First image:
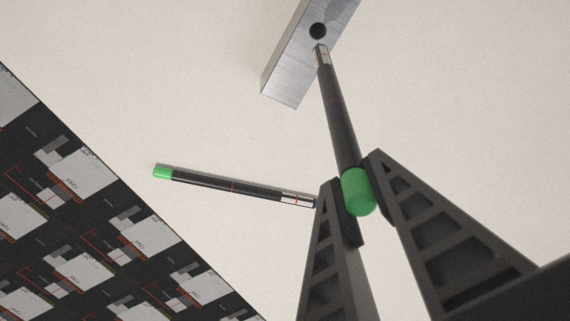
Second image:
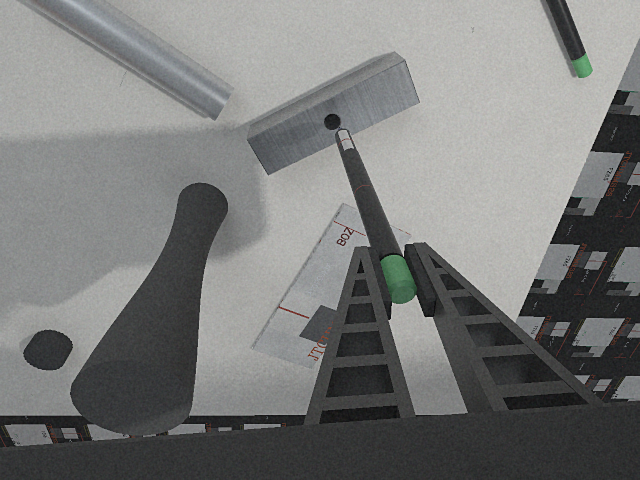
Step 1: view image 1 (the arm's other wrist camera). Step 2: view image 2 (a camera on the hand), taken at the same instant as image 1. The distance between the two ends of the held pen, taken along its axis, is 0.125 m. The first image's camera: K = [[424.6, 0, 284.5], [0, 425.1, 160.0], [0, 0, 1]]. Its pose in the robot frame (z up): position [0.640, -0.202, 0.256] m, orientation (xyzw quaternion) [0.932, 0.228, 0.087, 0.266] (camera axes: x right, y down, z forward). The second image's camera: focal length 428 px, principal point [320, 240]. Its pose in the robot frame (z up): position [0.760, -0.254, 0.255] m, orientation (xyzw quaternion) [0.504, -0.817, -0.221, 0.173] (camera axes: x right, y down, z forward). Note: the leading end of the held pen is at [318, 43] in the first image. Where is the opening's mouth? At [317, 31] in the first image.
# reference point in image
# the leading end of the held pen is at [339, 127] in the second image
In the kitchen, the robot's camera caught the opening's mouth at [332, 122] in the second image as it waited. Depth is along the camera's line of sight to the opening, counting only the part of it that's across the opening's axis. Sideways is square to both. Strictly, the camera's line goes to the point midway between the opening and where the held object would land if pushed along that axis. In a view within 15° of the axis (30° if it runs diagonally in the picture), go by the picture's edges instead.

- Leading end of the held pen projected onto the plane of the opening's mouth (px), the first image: [315, 35]
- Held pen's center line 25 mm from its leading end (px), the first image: [322, 61]
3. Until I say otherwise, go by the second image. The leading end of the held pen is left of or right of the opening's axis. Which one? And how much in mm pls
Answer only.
2.7 mm right
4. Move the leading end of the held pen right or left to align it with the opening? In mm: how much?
2.7 mm left
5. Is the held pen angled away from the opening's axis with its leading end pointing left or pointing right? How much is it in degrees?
1 degree left
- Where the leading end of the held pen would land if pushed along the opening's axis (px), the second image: [337, 119]
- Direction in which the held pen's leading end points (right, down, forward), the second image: [-0.08, -0.54, 0.84]
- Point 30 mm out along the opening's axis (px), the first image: [325, 50]
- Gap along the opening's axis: 12.8 mm
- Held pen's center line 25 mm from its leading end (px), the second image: [346, 146]
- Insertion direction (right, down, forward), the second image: [-0.06, -0.54, 0.84]
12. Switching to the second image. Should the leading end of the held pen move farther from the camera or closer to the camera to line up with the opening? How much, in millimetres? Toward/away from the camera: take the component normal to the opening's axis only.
0.4 mm farther
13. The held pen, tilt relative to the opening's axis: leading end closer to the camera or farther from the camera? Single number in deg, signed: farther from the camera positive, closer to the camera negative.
-1
